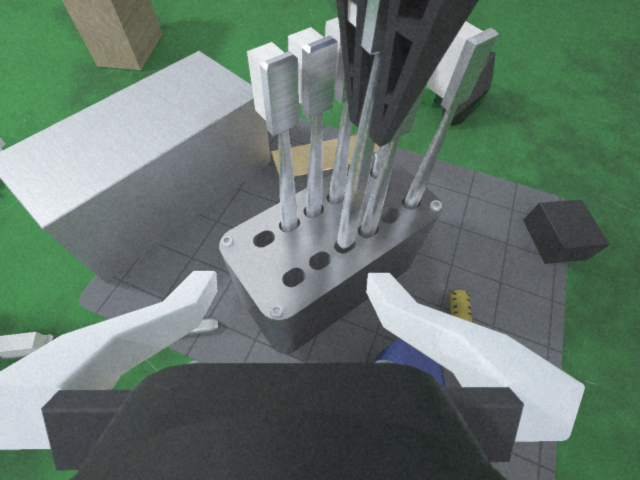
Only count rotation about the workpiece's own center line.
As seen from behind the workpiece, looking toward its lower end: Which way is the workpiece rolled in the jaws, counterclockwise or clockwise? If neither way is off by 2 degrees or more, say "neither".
clockwise
